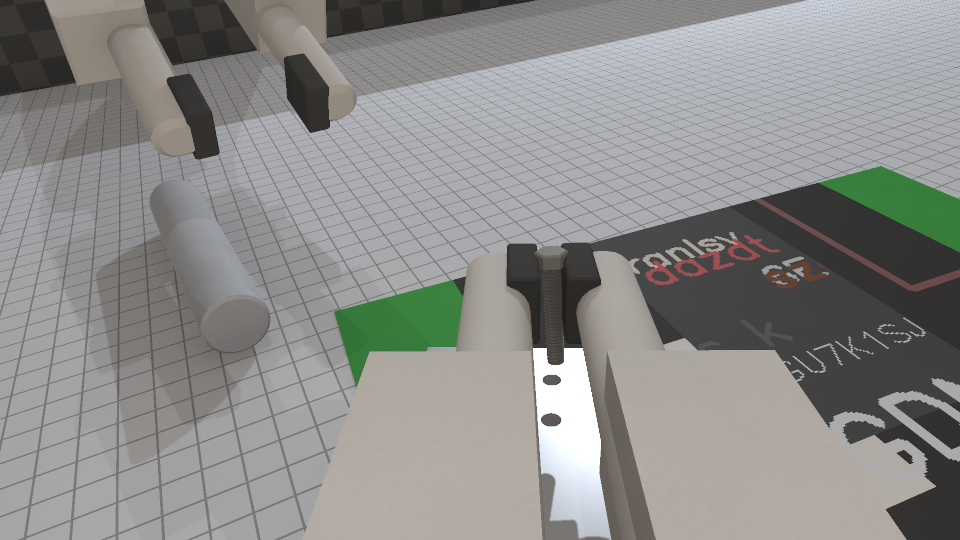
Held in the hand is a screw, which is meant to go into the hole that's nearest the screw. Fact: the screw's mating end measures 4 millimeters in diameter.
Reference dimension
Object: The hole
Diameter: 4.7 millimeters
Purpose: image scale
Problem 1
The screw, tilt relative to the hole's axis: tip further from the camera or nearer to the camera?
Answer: Nearer
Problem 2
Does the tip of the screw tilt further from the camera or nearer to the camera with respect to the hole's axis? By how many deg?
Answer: 4.0 degrees nearer
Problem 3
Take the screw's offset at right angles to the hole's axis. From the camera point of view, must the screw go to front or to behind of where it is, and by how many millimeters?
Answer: To front, 3.9 mm
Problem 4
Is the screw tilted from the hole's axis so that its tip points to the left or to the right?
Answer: Right
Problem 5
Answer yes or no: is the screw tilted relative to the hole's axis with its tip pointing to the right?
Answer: Yes
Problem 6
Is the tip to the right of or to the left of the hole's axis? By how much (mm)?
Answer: 1.3 mm right
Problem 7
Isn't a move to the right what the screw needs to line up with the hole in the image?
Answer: No
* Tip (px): (555, 361)
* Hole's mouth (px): (551, 419)
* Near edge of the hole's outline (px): (551, 426)
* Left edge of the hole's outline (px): (540, 419)
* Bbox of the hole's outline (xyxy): [540, 413, 561, 426]
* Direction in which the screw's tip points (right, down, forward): [0.08, 0.93, 0.37]
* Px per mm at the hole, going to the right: 4.4
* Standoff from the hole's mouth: 13.4 mm
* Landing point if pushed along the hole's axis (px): (556, 408)
